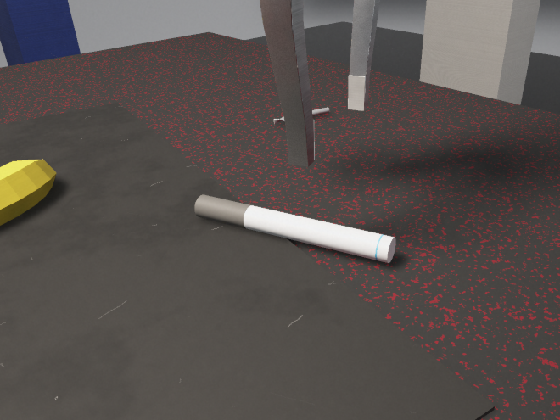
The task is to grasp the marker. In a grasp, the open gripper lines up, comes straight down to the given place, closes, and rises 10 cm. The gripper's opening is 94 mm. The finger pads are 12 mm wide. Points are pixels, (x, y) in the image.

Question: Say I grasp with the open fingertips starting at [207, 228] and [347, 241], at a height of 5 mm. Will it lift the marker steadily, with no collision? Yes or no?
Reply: No
